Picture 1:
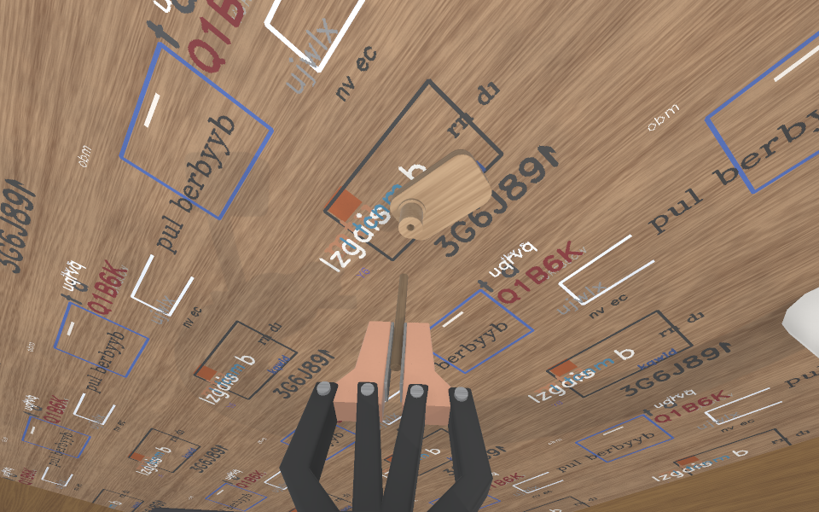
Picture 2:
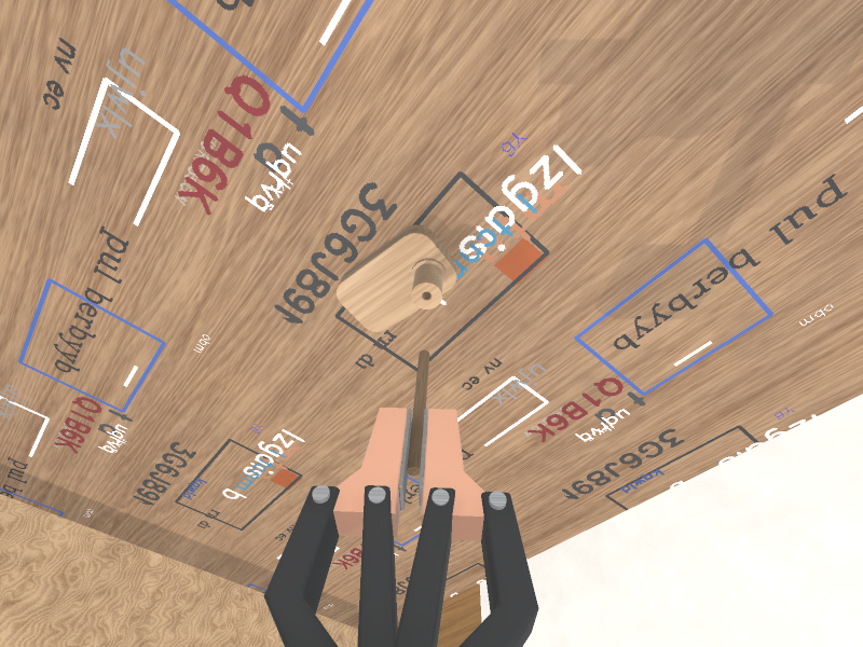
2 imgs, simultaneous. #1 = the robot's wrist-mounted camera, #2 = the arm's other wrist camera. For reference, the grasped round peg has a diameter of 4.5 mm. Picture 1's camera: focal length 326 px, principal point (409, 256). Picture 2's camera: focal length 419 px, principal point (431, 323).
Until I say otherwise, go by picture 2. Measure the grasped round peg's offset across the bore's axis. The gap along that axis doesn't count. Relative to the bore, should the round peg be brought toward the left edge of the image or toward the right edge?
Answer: It should be brought toward the left edge.

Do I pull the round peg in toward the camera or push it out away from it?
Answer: Push it out away from the camera, 1.7 mm.

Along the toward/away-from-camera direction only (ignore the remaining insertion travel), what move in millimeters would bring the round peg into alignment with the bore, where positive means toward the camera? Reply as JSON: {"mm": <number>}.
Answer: {"mm": -1.7}
